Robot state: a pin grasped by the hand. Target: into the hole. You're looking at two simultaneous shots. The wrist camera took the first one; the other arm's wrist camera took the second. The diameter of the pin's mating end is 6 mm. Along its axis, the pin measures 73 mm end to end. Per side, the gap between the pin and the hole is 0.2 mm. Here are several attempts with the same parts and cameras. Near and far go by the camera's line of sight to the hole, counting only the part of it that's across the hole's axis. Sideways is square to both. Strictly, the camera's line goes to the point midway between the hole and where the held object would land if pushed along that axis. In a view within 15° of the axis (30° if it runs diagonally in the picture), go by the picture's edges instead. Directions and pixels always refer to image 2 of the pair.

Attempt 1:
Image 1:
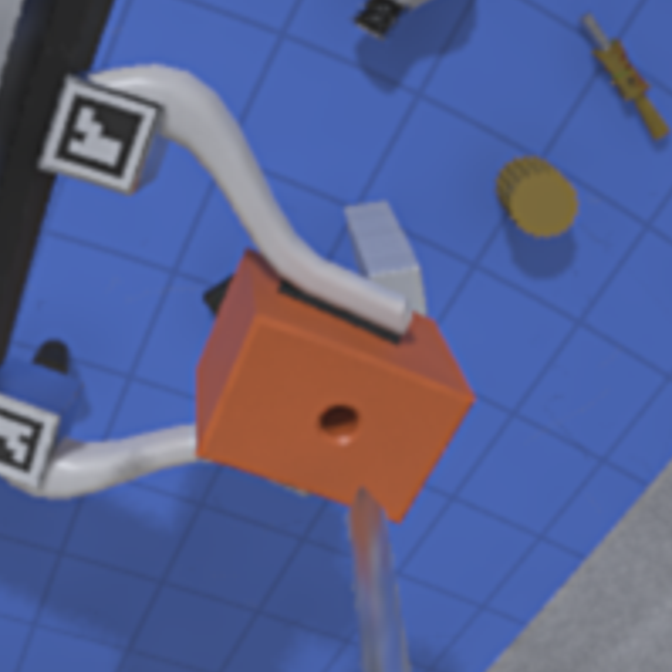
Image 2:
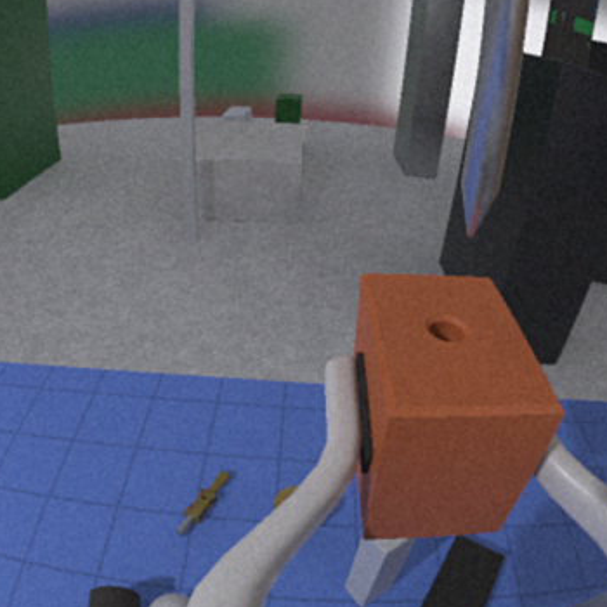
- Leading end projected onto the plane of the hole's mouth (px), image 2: (452, 320)
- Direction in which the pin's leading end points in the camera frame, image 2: [0.02, 0.69, 0.72]

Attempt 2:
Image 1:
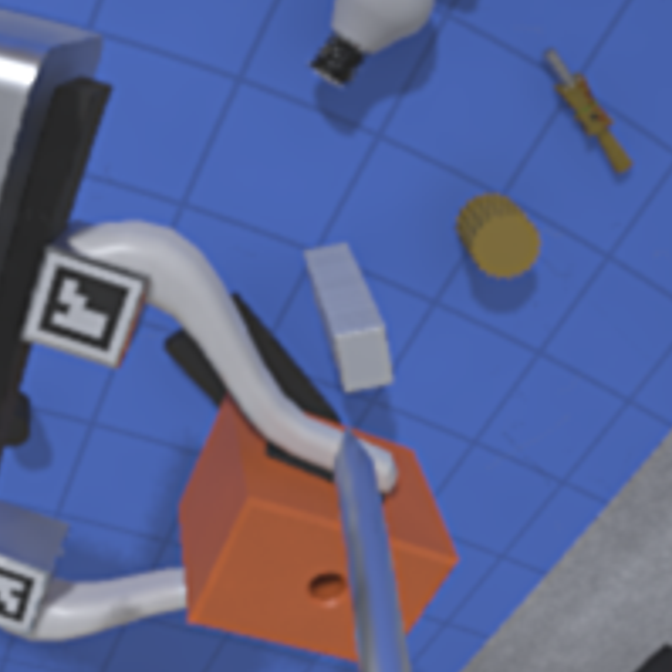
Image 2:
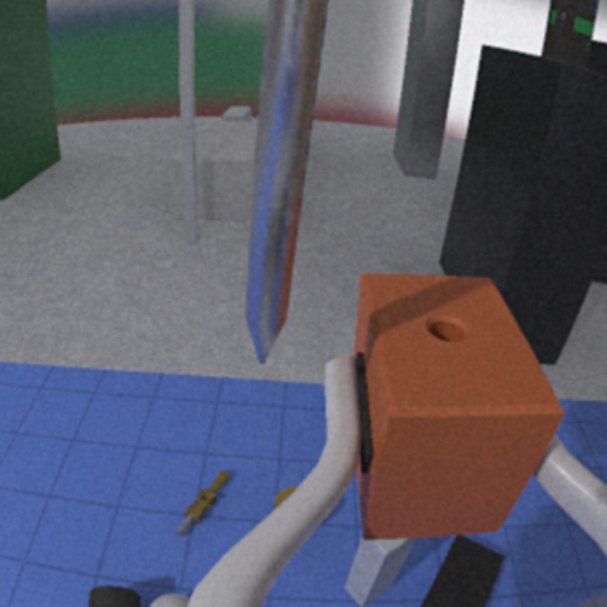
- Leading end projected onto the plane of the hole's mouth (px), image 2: (262, 372)
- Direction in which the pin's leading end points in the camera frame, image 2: [-0.11, 0.72, 0.69]

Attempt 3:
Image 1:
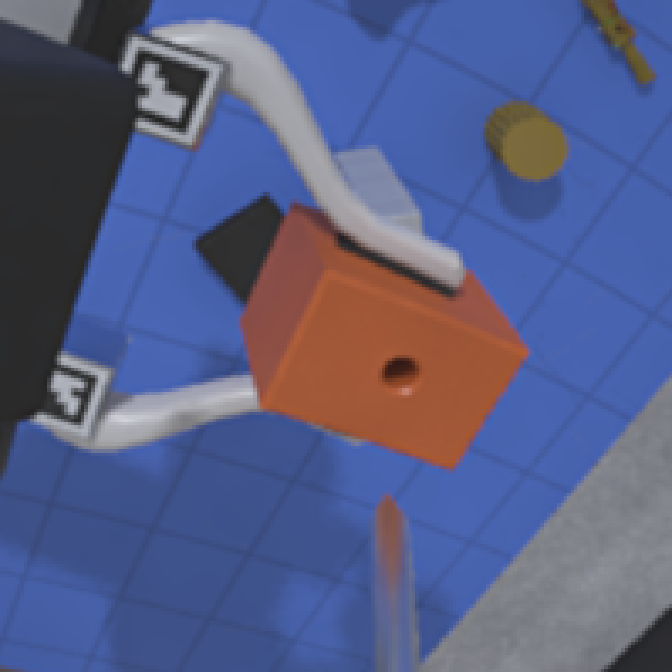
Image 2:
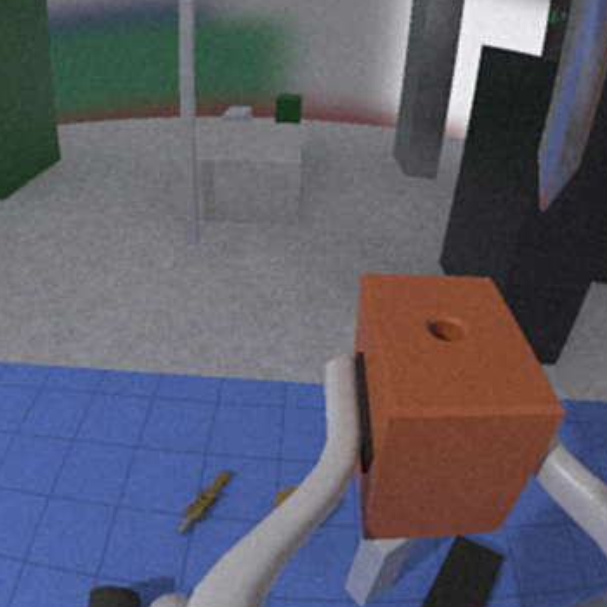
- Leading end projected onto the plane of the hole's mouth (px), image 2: (504, 343)
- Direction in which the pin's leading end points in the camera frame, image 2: [0.05, 0.58, 0.81]

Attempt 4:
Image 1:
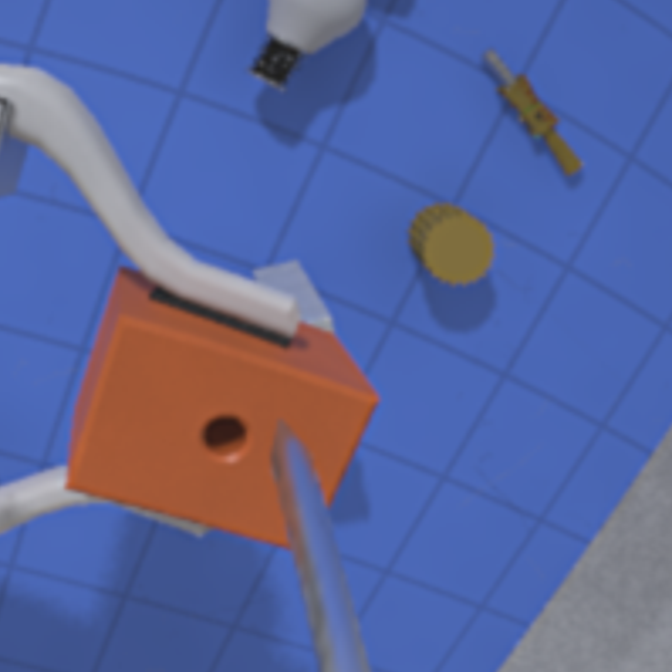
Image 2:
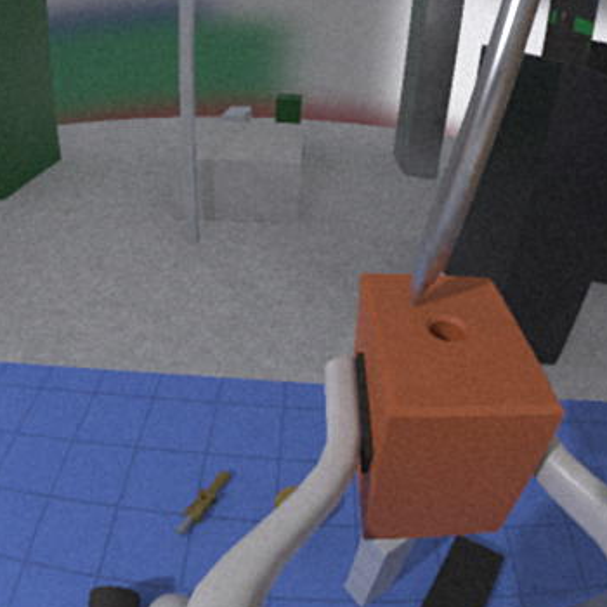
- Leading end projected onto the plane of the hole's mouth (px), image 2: (412, 306)
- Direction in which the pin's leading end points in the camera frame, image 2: [-0.25, 0.80, 0.55]

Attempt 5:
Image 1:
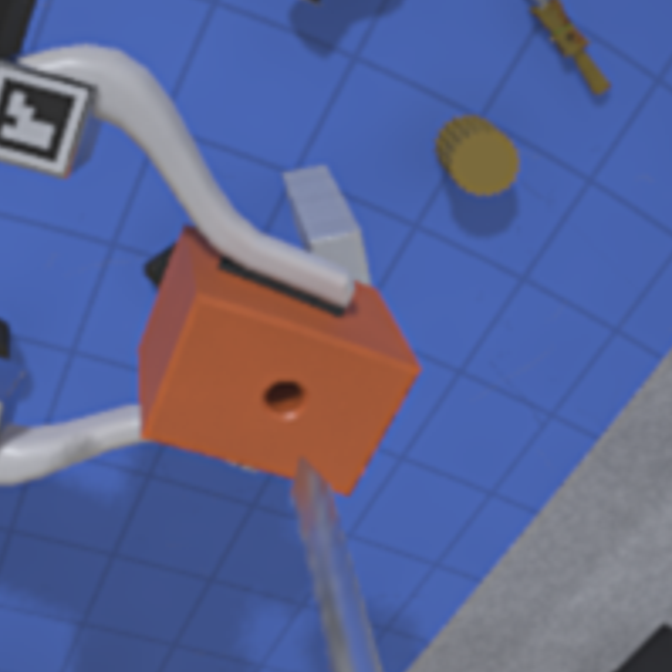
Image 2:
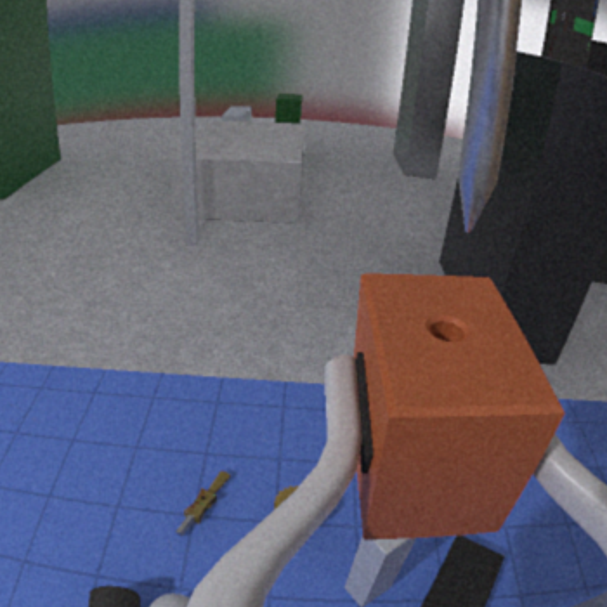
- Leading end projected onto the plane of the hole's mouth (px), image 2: (447, 328)
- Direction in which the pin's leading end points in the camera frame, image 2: [0.00, 0.75, 0.66]
